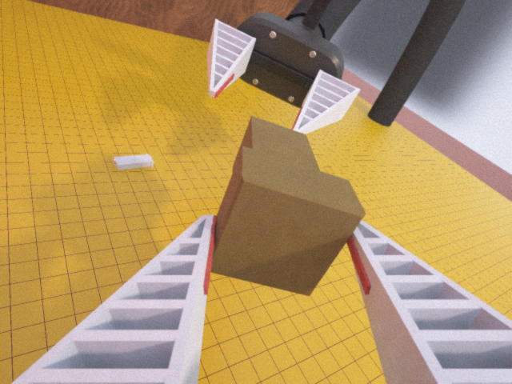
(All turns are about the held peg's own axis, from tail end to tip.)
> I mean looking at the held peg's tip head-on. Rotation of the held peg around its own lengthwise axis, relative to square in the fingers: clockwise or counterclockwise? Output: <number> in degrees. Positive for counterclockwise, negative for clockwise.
20
